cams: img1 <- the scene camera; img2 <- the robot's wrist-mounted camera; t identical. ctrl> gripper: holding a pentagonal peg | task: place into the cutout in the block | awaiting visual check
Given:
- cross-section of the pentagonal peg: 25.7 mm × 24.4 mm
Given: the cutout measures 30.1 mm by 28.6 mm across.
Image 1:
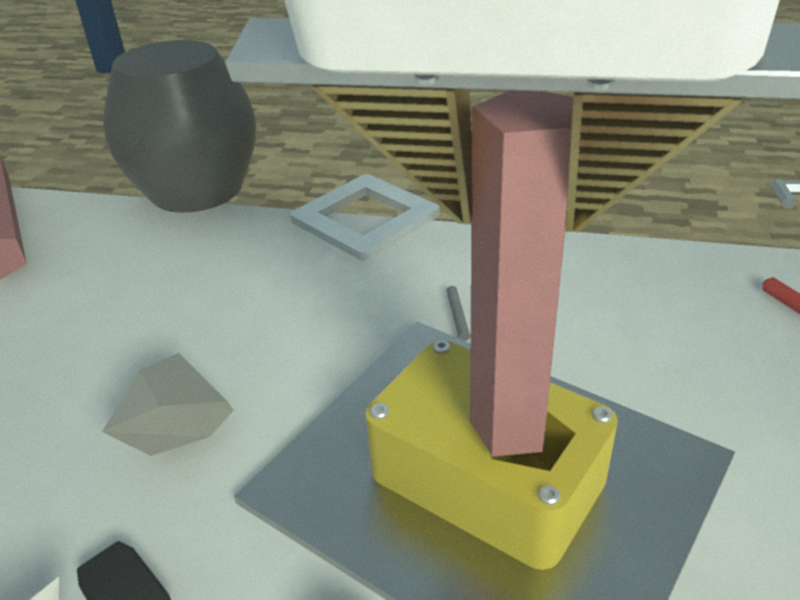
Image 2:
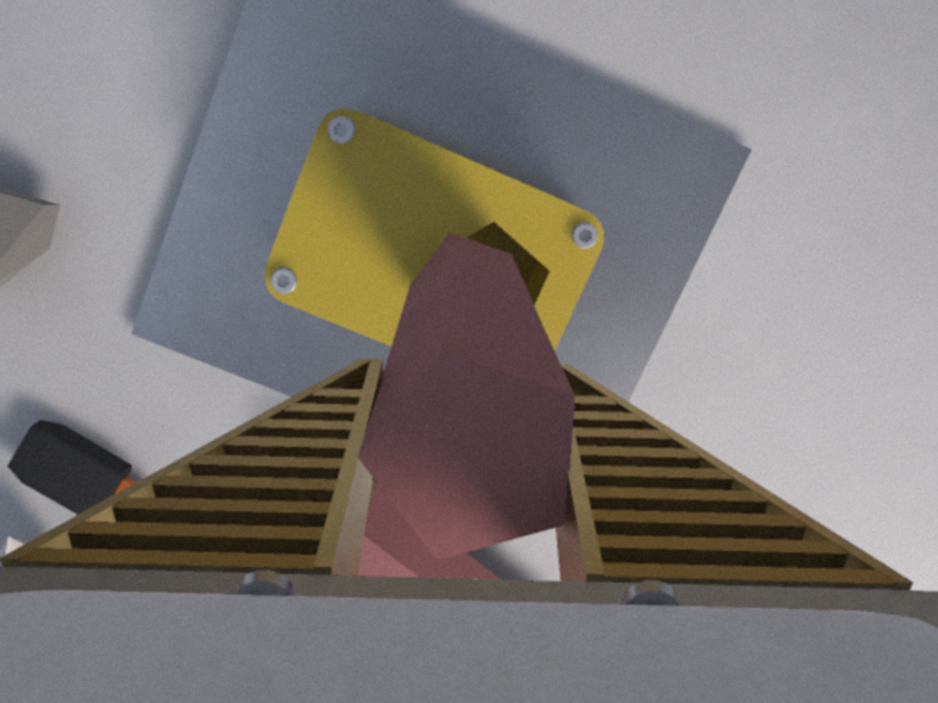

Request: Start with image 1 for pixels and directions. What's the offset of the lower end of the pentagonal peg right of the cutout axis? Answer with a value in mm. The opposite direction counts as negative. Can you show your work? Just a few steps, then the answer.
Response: Tip at (510, 427), cutout at (527, 435)
Gap along the axis ≈ 2.1 mm
Pushed straight in, it lands at (510, 432)
Its miss has a component of 17.3 px left
Scale that way ≈ 3.11 px/mm
Offset = 17.3 / 3.11 = 5.6 mm
=> -5.6
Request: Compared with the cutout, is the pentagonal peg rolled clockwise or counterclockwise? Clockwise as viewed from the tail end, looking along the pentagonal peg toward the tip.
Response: counterclockwise
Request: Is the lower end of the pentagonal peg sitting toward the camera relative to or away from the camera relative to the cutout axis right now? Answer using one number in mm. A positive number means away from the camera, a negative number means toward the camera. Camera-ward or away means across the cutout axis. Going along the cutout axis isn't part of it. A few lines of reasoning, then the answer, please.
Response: Tip at (510, 427), cutout at (527, 435)
Gap along the axis ≈ 2.1 mm
Pushed straight in, it lands at (510, 432)
Its miss has a component of 1.3 px away from the camera
Scale that way ≈ 2.29 px/mm
Offset = 1.3 / 2.29 = 0.6 mm
=> +0.6
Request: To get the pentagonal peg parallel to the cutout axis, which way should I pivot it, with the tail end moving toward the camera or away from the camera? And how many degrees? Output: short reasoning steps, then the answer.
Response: If it were straight, the pentagonal peg would be seen about 43° from end-on
It's seen about 42° from end-on
Its tail end leans 43 - 42 = 1° toward the camera, so its tip points away from the camera
=> away, 1°
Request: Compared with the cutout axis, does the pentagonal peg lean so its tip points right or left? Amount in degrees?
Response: 0°
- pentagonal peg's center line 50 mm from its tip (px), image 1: (517, 309)
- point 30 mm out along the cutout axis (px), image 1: (533, 367)
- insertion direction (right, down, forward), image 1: [0.04, 0.79, 0.61]
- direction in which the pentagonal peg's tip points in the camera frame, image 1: [0.05, 0.78, 0.62]
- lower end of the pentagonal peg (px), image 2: (465, 285)
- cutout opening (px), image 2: (487, 285)
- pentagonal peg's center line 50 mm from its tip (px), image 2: (468, 333)
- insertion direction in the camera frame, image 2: [-0.03, -0.23, 0.97]
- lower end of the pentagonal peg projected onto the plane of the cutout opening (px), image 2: (465, 283)
